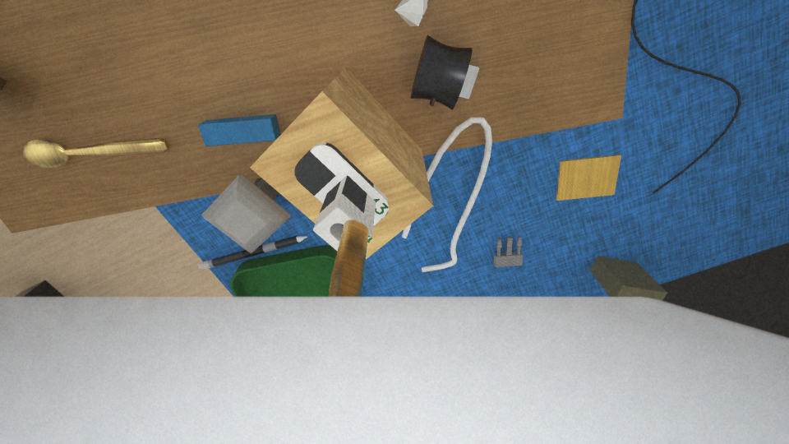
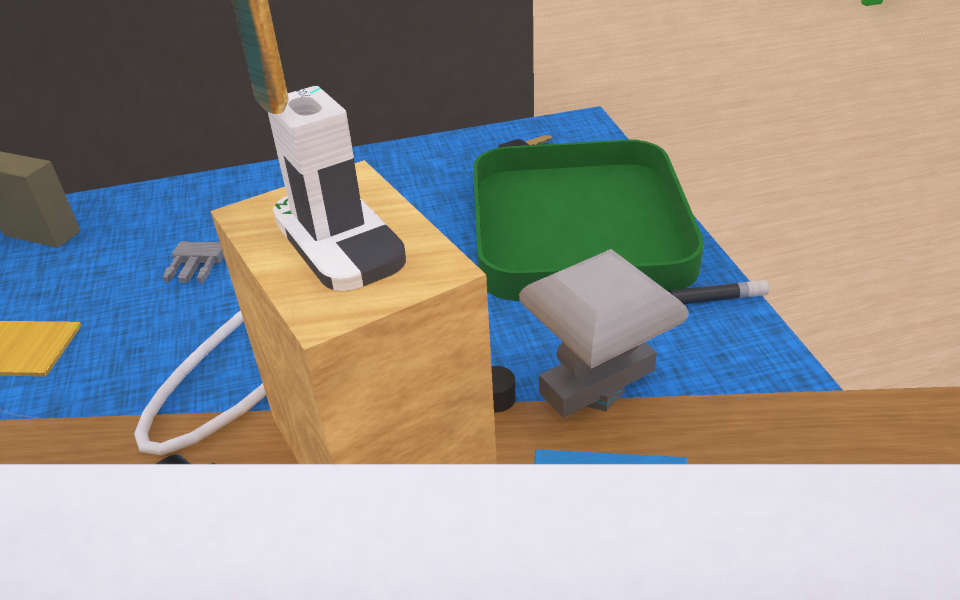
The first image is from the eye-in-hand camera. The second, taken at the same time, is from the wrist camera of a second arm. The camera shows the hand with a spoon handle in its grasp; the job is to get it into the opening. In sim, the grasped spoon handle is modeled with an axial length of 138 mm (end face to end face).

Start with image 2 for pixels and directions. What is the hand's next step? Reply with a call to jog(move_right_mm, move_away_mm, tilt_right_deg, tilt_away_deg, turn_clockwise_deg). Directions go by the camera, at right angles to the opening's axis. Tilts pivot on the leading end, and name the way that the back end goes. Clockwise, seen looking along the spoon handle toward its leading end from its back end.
jog(10.1, 2.4, 0, 0, 19)
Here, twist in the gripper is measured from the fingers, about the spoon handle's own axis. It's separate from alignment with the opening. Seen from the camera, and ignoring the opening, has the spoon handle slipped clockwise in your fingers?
Yes
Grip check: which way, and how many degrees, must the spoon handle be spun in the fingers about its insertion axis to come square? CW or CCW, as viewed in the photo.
CCW 28°
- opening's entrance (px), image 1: (342, 234)
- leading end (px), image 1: (357, 224)
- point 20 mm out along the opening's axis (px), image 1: (337, 255)
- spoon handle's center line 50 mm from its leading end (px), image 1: (346, 285)
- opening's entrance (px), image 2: (304, 105)
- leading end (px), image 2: (274, 109)
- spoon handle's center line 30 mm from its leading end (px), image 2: (254, 20)
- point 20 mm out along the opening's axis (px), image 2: (293, 48)
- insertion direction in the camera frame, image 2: [0.05, 0.78, 0.63]
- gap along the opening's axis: 1.5 mm
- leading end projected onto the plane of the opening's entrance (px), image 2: (275, 113)
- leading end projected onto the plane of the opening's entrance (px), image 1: (357, 223)
